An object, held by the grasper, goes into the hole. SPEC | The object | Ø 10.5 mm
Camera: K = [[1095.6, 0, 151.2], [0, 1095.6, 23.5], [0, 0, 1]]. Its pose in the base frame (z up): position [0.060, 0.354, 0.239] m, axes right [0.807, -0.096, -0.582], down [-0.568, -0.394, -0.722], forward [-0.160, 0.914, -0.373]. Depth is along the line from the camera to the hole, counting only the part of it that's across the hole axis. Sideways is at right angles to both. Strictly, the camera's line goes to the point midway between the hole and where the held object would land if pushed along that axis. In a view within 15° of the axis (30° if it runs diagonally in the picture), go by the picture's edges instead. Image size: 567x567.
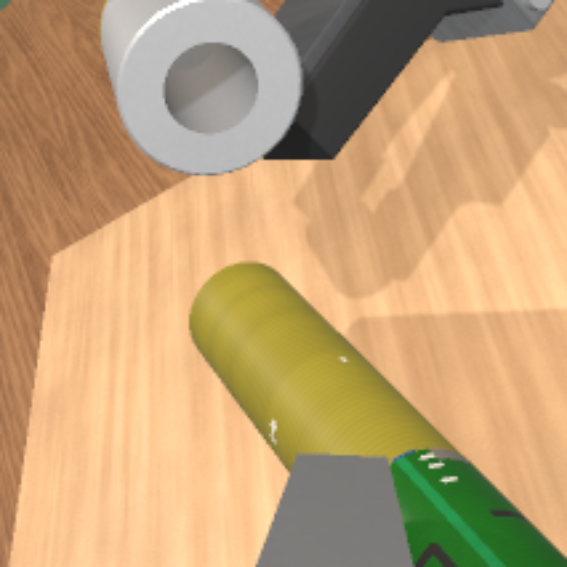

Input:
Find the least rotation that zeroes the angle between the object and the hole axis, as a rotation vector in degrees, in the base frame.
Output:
[-7, -2, -10]
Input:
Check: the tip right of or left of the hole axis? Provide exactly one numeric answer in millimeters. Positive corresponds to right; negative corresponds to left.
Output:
-7.0
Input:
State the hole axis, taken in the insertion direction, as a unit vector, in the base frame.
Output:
[-0.11, 0.99, -0.12]
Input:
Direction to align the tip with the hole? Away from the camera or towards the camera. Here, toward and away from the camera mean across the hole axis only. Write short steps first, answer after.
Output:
Tip at [239, 311], hole at [211, 88]
Gap along the axis ≈ 25.8 mm
Pushed straight in, it lands at [197, 202]
Its miss has a component of 97.7 px away from the camera
Scale that way ≈ 8.01 px/mm
Offset = 97.7 / 8.01 = 12.2 mm
Final answer: towards
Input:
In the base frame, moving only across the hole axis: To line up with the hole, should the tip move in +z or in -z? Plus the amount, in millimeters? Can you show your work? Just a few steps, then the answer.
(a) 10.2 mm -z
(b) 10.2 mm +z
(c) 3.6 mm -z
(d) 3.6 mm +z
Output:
Move right ≈ 7.0 mm, along [0.97, 0.08, -0.23]
Move away from the camera ≈ -12.2 mm, along [-0.22, -0.14, -0.97]
z: 7.0 × -0.23 + -12.2 × -0.97 = 10.2 mm
Final answer: b
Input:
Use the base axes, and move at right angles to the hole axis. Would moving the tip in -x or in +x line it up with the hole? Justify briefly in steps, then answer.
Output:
Move right ≈ 7.0 mm, along [0.97, 0.08, -0.23]
Move away from the camera ≈ -12.2 mm, along [-0.22, -0.14, -0.97]
x: 7.0 × 0.97 + -12.2 × -0.22 = 9.5 mm
Final answer: +x
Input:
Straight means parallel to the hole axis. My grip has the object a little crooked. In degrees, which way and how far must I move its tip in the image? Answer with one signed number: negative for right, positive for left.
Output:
-12°
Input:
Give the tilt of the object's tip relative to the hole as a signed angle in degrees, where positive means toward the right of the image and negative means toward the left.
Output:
-12°
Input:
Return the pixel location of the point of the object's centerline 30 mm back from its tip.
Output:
[410, 509]
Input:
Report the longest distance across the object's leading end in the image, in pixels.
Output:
107 px
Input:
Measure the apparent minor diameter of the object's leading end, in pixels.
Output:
87 px
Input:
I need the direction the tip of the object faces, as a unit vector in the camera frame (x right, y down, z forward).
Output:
[-0.33, -0.22, 0.92]
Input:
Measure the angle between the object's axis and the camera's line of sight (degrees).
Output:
36°
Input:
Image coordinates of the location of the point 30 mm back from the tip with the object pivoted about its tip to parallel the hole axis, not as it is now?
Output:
[322, 528]
